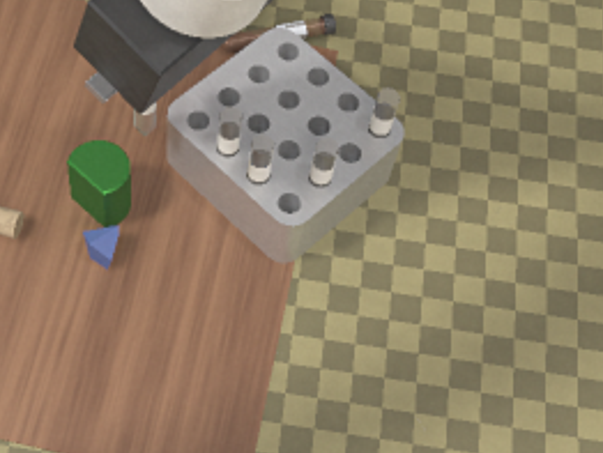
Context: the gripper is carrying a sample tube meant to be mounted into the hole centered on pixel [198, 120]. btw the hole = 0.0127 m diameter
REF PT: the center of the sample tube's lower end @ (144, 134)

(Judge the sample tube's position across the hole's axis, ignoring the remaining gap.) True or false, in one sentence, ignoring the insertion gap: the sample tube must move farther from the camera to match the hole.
True, it must move farther from the camera.

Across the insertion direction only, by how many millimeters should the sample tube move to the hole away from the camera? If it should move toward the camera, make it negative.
+10.7 mm

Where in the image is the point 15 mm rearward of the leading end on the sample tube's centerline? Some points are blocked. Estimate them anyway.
(144, 118)

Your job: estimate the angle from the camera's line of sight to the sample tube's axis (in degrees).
33

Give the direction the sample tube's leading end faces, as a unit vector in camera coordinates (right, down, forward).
[-0.03, 0.48, 0.88]

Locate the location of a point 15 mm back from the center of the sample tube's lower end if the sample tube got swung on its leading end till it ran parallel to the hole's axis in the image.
(144, 118)

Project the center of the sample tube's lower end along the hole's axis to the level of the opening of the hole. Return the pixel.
(144, 135)
